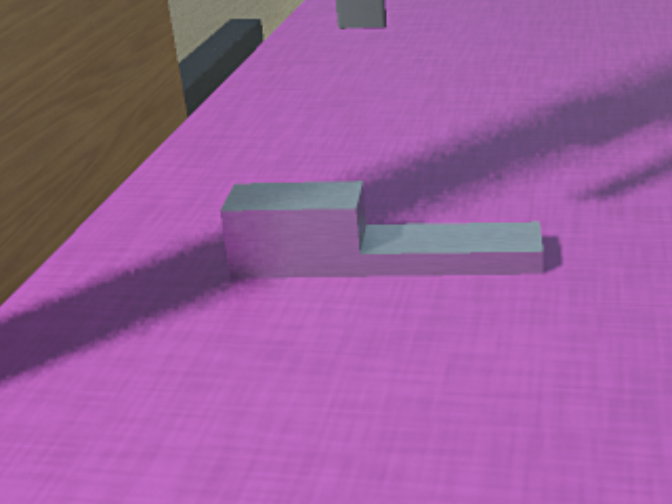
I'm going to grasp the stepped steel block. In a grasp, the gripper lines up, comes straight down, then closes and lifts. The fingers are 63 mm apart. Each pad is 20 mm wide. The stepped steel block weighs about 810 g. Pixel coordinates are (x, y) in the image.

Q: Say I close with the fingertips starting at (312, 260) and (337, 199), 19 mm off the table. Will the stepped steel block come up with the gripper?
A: Yes.
